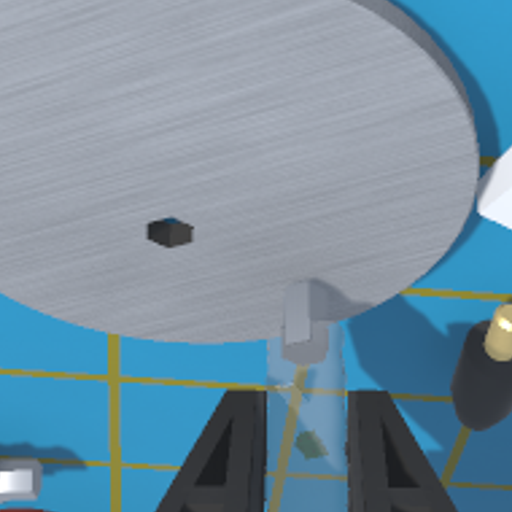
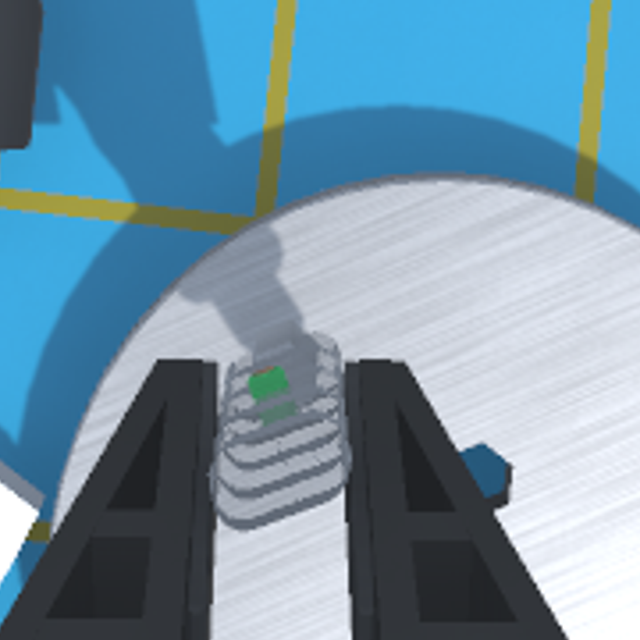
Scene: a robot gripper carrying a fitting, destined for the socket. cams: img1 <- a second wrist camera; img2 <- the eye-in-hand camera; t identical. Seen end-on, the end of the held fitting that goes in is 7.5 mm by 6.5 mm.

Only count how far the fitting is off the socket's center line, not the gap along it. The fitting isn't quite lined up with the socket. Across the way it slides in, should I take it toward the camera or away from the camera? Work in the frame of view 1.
toward
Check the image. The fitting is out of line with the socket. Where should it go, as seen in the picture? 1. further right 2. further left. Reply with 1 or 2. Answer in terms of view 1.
2
